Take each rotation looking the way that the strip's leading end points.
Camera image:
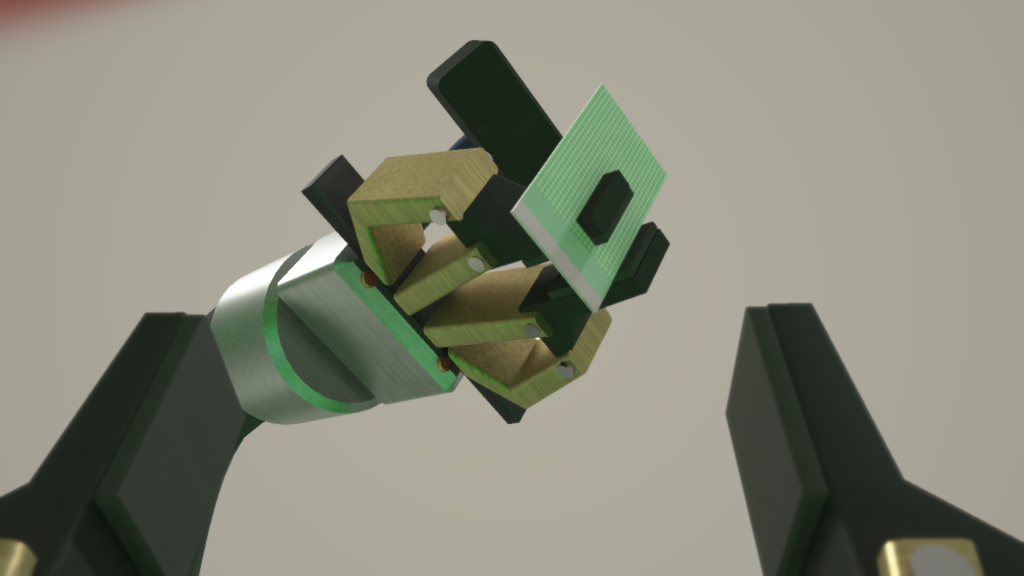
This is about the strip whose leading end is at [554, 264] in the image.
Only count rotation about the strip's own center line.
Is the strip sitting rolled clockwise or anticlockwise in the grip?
clockwise

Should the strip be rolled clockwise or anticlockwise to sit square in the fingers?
anticlockwise
